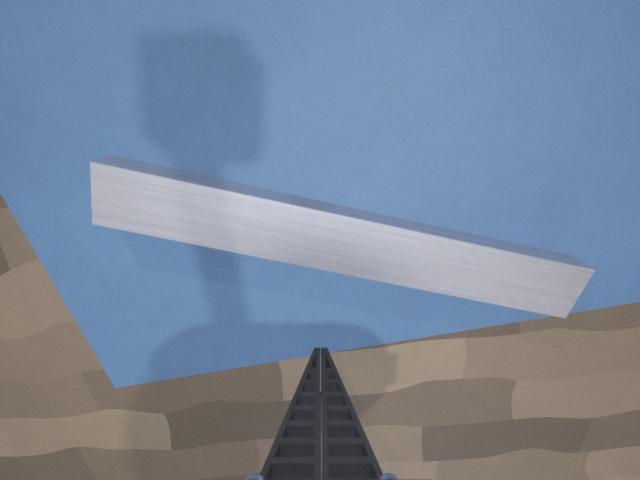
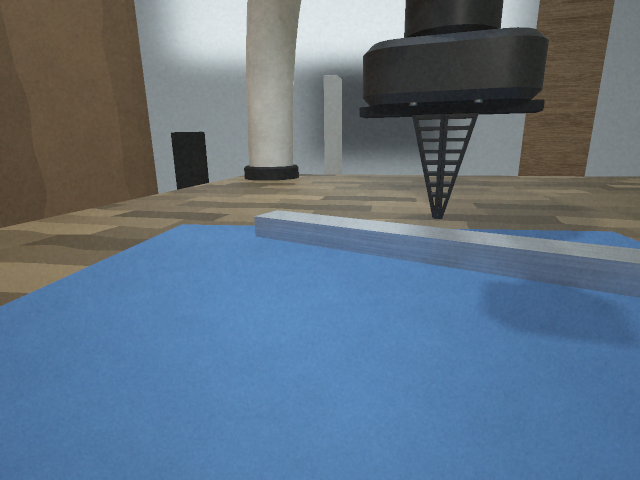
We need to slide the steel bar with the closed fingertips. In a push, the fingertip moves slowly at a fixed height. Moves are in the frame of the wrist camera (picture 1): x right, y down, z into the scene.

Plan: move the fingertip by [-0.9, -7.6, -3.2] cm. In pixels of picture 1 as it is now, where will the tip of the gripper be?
[297, 179]

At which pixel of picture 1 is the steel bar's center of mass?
[349, 241]

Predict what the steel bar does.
It slides, and turns clockwise by about 20° (seen from above).
